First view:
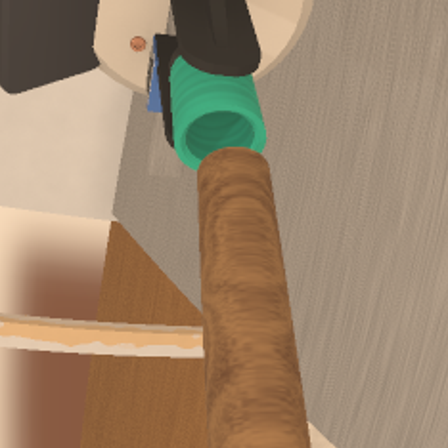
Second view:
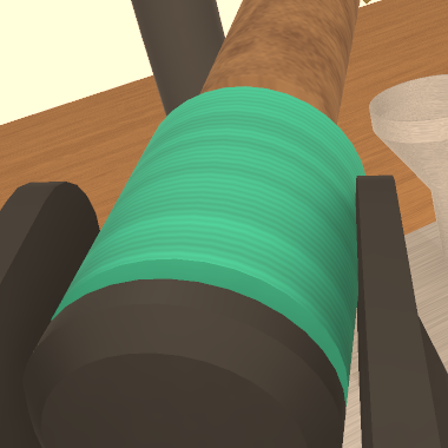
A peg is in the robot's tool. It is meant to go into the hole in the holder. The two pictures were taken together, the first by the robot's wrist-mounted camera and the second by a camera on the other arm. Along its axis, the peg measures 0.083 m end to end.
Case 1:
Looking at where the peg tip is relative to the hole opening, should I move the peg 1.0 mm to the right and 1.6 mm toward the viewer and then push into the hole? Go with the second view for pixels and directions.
No. Swing the peg's rear end 3.3° away from the viewer, pivoting on its leading end. Then make that move, and slide it straight in.
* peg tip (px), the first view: (233, 173)
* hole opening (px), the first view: (220, 141)
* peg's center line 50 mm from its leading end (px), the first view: (256, 413)
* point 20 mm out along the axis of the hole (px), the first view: (231, 212)
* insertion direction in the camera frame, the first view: [-0.14, -0.59, 0.80]
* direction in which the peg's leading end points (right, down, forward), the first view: [-0.08, -0.59, 0.80]
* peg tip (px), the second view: (259, 142)
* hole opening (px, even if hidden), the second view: (256, 192)
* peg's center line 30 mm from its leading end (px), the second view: (299, 16)
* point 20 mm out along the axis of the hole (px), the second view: (286, 93)
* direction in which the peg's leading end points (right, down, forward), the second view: [-0.08, 0.67, -0.74]
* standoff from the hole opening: 11.0 mm
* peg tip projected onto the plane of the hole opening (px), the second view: (239, 202)
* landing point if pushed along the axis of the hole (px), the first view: (227, 136)
